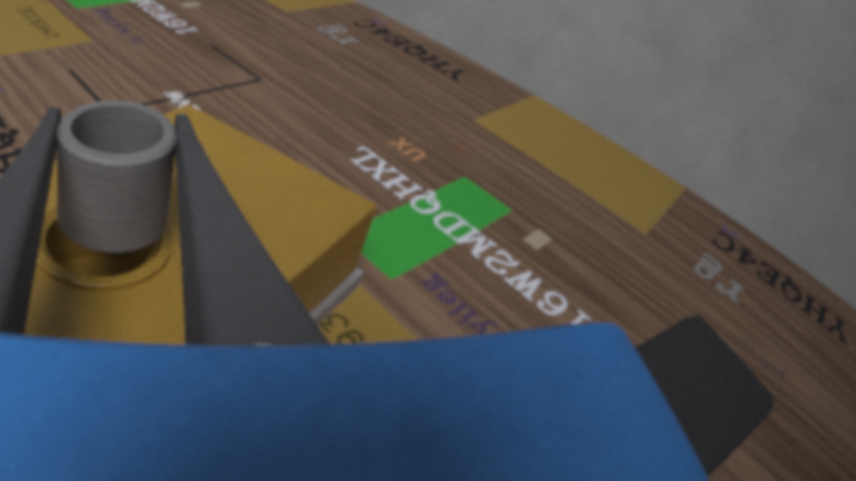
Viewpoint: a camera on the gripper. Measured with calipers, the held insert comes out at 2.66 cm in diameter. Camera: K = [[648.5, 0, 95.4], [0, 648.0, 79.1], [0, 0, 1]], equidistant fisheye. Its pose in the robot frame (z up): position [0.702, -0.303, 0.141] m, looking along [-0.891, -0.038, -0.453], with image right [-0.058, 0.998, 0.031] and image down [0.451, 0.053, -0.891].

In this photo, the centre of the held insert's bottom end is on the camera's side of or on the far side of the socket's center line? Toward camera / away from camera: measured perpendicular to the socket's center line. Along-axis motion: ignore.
Camera's side
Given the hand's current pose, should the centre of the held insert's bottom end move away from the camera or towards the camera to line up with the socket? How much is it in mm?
Away, 1 mm
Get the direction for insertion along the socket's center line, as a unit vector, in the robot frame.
[0.00, 0.00, -1.00]
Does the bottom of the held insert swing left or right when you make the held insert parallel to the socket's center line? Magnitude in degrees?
0 deg
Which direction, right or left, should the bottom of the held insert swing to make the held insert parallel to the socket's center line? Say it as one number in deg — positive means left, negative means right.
0
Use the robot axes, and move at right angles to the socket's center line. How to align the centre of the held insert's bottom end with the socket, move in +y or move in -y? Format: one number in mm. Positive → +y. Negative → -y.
-3
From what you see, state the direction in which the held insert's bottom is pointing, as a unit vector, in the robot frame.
[0.00, 0.00, -1.00]
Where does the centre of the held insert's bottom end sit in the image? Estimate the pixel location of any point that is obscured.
[112, 215]
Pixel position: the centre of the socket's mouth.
[99, 233]
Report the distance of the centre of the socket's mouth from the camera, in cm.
16.3 cm
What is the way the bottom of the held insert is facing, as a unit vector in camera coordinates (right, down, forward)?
[-0.03, 0.89, 0.45]
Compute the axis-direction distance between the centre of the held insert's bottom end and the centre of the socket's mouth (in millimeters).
7 mm
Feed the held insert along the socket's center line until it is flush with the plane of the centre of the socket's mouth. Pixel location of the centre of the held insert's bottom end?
[111, 237]
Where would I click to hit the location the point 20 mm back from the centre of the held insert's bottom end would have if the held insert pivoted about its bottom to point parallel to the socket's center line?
[116, 145]
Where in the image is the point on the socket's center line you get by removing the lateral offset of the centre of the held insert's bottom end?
[100, 211]
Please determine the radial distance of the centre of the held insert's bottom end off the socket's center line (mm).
3 mm
